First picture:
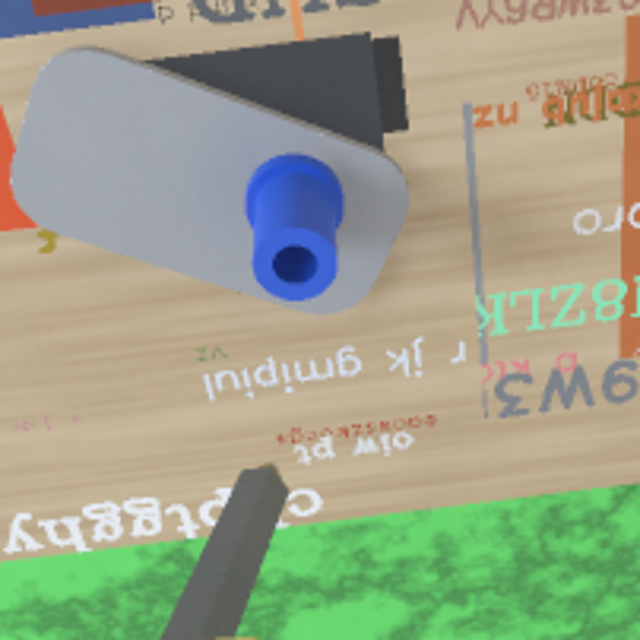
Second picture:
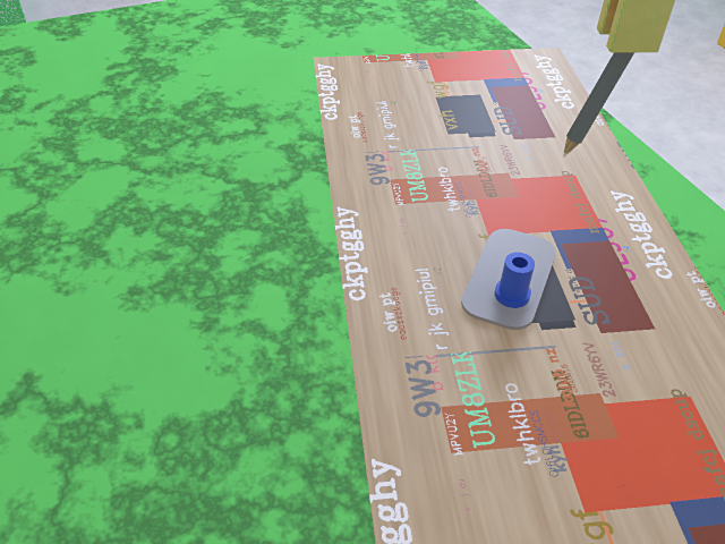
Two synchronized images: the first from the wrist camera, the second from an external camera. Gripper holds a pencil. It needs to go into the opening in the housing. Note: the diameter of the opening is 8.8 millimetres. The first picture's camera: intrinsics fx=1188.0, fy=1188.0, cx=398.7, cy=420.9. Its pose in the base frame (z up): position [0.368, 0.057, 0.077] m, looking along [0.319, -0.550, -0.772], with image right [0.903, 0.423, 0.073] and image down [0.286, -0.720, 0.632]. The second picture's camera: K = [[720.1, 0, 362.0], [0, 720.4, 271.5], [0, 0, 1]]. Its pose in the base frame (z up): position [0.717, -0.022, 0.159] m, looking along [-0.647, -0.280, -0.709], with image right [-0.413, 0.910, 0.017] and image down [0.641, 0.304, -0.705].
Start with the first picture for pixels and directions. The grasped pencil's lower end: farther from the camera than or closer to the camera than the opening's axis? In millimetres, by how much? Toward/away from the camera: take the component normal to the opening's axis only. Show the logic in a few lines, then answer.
The first picture: leading end at (272, 464), opening at (295, 265)
The second picture: leading end at (563, 156), opening at (519, 262)
Let g be the gap along the axis, d the offset away from the first picture's camera, and s the offset to the right in the first picture
s ≈ -3.7 mm
In the first picture it looks 28.4 mm out along the axis: 0.53 g + 0.85 d + 0.01 s = 28.4
In the second picture it looks 55.6 mm out along the axis: 0.73 g - 0.18 d - 0.66 s = 55.6
Solving: g = 70.3 mm, d = -10.4 mm
=> 10.4 mm closer

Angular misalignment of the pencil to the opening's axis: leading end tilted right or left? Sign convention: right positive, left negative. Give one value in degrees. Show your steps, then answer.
Leading end at (272, 464)
30 mm back along its center line: (231, 560)
If it were straight, that would be at (270, 623)
The difference has a component of 38.0 px left
At about 8.23 px/mm, that's 38.0 / 8.23 = 4.6 mm
Its rear end leans asin(4.6 / 30) = 9° that way, so its leading end points right
=> +9

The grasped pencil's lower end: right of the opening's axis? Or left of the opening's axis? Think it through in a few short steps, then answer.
Leading end at (272, 464), opening at (295, 265)
Gap along the axis ≈ 70.1 mm
Pushed straight in, it lands at (276, 220)
Its miss has a component of 19.1 px left
Scale that way ≈ 5.22 px/mm
Offset = 19.1 / 5.22 = 3.7 mm
=> Left

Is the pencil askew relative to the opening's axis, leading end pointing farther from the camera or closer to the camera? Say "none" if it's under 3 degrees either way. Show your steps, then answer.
Leading end at (272, 464)
30 mm back along its center line: (231, 560)
If it were straight, that would be at (270, 623)
The difference has a component of 52.3 px closer to the camera
At about 5.6 px/mm, that's 52.3 / 5.6 = 9.3 mm
Its rear end leans asin(9.3 / 30) = 18° that way, so its leading end points farther from the camera
=> Farther
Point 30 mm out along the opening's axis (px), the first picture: (296, 355)
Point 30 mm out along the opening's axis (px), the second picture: (529, 222)
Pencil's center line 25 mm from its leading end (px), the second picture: (589, 112)
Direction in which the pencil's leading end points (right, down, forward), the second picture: [-0.34, 0.76, 0.56]
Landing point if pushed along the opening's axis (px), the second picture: (536, 258)

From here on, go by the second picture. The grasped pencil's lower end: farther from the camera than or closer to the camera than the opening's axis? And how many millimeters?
6.2 mm farther

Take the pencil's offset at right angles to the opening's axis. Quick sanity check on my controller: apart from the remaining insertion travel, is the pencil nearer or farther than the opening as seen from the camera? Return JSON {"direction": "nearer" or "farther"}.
{"direction": "farther"}

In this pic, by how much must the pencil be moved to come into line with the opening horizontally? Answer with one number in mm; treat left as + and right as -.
+8.5 mm
